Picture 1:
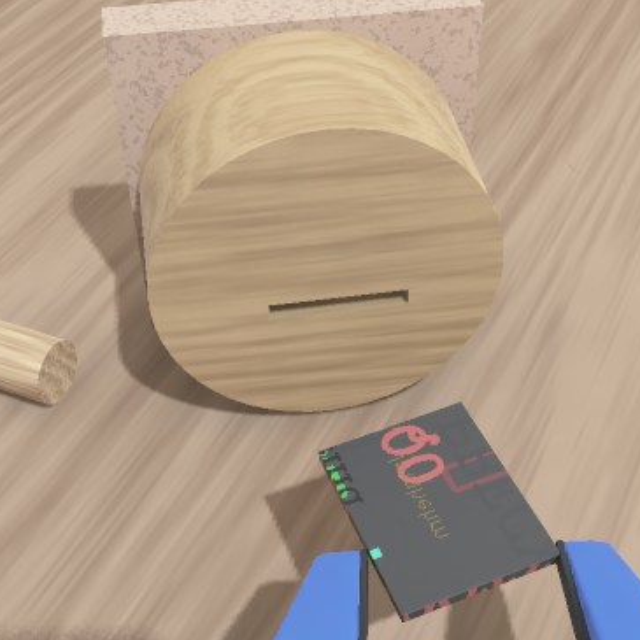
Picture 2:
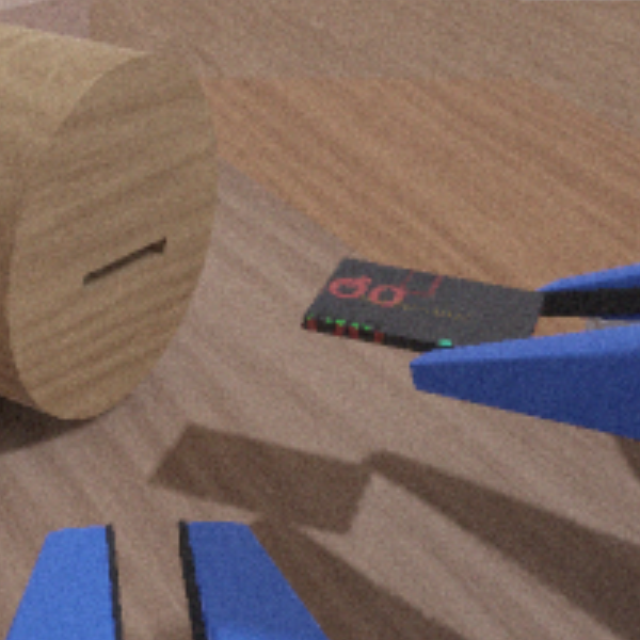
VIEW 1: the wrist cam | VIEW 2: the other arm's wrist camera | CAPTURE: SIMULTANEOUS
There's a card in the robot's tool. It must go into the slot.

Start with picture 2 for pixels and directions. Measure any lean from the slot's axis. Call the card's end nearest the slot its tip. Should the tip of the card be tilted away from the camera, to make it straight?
Yes
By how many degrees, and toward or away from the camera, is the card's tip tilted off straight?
11 degrees, toward the camera.
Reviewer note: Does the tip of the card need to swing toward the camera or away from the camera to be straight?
The tip needs to swing 11° away from the camera.
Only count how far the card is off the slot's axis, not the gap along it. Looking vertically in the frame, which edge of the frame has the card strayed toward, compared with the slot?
The top edge
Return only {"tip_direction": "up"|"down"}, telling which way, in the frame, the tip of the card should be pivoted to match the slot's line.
{"tip_direction": "up"}
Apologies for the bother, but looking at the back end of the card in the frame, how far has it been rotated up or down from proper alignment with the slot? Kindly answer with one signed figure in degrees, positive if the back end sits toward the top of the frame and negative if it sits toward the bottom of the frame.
+5°
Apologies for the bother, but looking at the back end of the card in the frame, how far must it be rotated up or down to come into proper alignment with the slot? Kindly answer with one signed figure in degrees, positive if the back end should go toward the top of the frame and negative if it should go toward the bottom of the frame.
-5°
